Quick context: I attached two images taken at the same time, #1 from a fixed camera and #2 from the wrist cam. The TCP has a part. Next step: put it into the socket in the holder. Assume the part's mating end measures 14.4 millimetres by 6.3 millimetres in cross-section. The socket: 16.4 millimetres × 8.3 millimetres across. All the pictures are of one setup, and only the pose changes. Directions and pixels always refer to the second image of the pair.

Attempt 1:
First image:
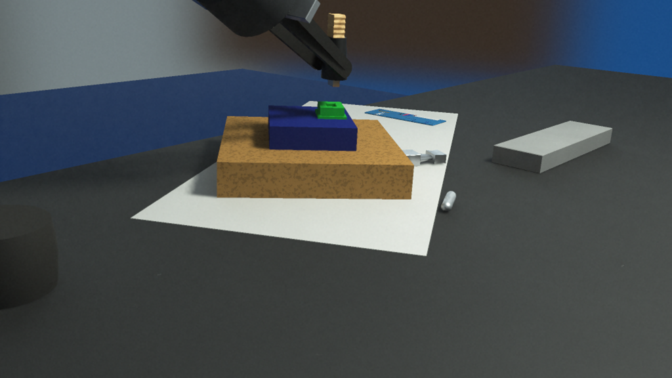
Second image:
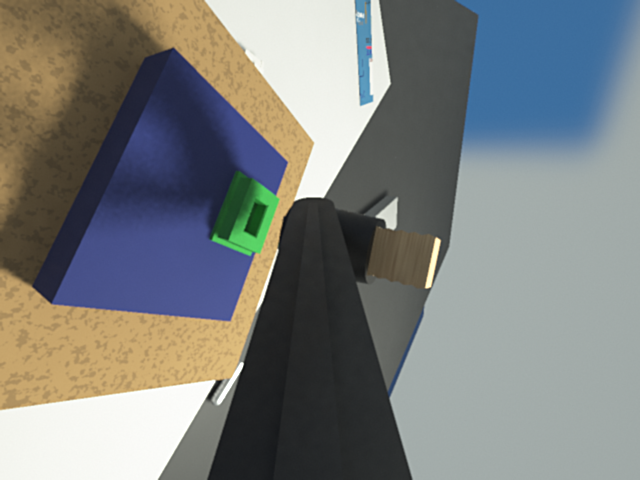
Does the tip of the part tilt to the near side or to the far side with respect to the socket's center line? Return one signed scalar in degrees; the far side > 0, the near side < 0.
0
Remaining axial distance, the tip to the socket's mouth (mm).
17.9 mm

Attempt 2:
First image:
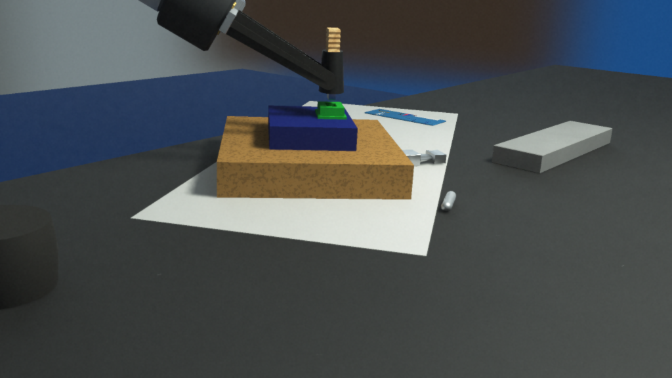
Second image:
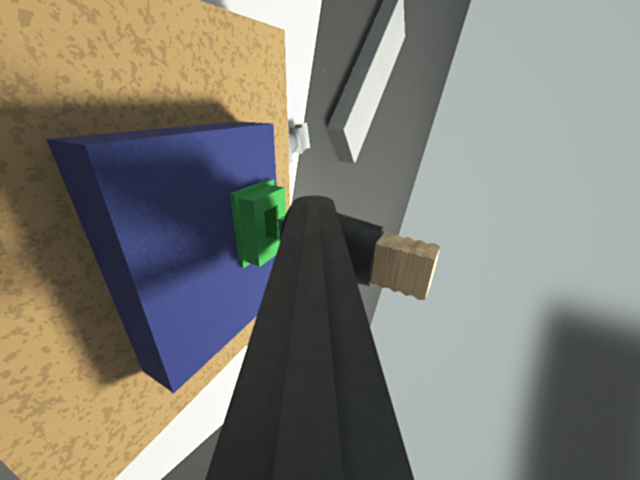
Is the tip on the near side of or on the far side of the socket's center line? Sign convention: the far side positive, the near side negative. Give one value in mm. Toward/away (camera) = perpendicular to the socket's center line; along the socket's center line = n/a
0.3
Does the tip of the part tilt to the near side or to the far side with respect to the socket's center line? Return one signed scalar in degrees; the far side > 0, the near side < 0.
0
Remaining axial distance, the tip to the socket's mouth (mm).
5.7 mm

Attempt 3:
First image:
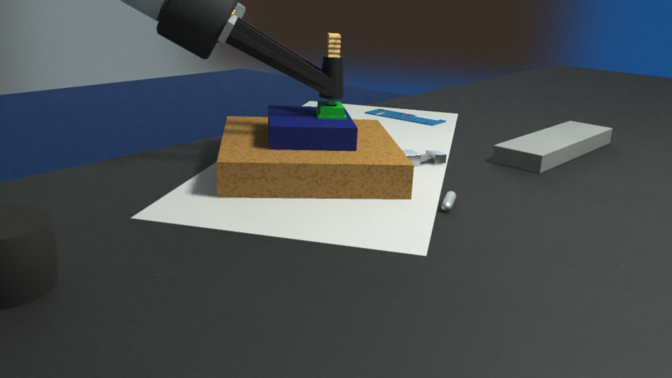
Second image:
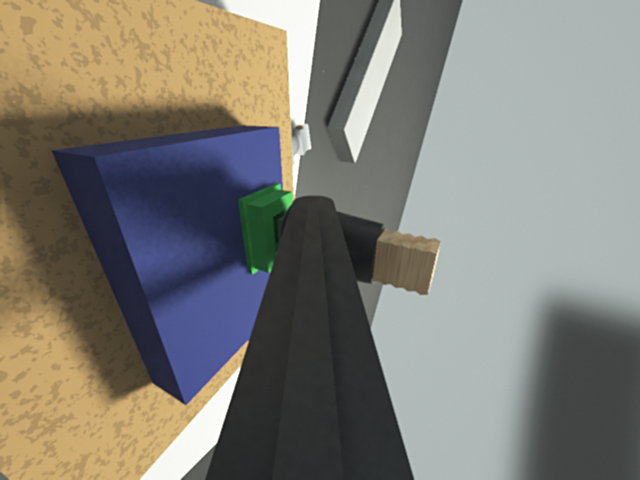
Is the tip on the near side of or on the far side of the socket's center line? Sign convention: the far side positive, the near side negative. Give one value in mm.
0.0
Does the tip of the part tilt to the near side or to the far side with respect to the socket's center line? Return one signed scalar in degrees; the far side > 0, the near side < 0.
0
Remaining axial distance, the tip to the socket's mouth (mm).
0.8 mm

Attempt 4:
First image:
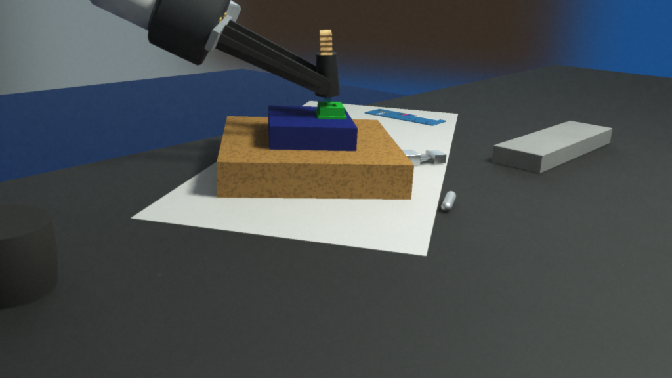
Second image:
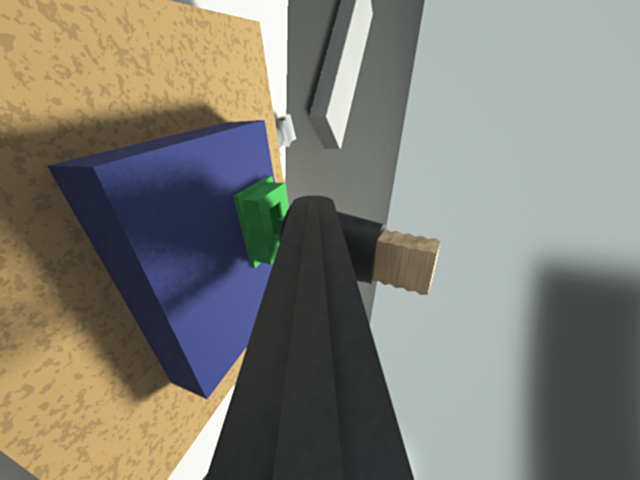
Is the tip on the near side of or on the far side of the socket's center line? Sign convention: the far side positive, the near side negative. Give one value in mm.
-1.8
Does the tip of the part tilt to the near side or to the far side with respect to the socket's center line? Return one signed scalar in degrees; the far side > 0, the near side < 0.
2
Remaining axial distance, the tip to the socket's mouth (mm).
3.7 mm
